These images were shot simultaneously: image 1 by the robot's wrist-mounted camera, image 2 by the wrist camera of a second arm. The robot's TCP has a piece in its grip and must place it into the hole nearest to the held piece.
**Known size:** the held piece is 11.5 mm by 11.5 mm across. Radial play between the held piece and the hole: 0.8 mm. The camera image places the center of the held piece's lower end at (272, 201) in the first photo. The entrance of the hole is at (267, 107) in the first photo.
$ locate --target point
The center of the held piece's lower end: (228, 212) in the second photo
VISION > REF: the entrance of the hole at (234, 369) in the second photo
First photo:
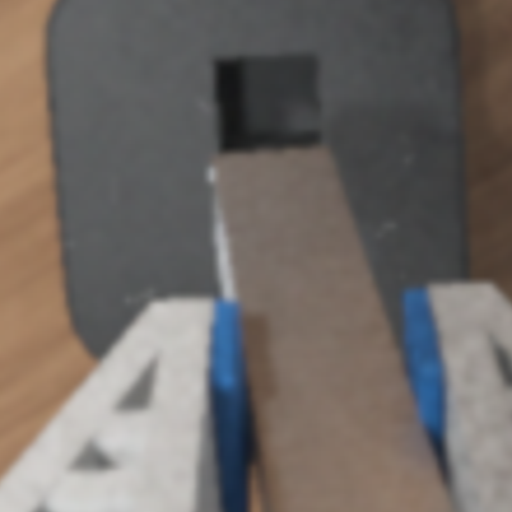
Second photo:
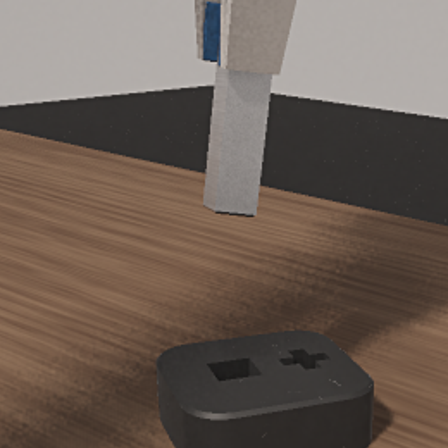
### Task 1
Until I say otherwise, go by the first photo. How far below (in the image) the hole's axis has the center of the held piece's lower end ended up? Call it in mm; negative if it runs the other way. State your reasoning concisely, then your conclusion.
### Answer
Leading end at (272, 201), hole at (267, 107)
Gap along the axis ≈ 46.3 mm
Pushed straight in, it lands at (275, 108)
Its miss has a component of 1.2 px toward the bottom of the picture
Scale that way ≈ 7.82 px/mm
Offset = 1.2 / 7.82 = 0.2 mm
Final answer: +0.2
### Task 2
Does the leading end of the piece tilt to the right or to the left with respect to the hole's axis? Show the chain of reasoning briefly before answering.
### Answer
Leading end at (272, 201)
50 mm back along its center line: (339, 477)
If it were straight, that would be at (266, 378)
The difference has a component of 70.1 px to the right
At about 13.89 px/mm, that's 70.1 / 13.89 = 5.0 mm
Its back end leans asin(5.0 / 50) = 6° that way, so its leading end points to the left
Final answer: Left
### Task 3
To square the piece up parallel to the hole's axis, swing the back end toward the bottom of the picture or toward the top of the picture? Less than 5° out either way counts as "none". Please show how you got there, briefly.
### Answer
Leading end at (272, 201)
50 mm back along its center line: (339, 477)
If it were straight, that would be at (266, 378)
The difference has a component of 105.9 px toward the bottom of the picture
At about 12.71 px/mm, that's 105.9 / 12.71 = 8.3 mm
Its back end leans asin(8.3 / 50) = 10° that way, so its leading end points toward the top of the picture
Final answer: Up
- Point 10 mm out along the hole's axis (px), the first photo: (266, 123)
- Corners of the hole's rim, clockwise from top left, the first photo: (212, 58), (317, 52), (323, 155), (219, 160)
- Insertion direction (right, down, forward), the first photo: [-0.11, -0.10, 0.99]
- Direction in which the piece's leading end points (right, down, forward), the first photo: [-0.20, -0.26, 0.94]
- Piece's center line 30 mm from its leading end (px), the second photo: (241, 98)
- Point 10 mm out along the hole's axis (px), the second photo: (233, 337)
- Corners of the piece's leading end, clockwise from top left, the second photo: (206, 208), (240, 211), (252, 217), (216, 213)
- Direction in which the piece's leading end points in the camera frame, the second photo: [-0.15, 0.95, 0.28]
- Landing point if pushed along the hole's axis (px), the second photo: (233, 367)
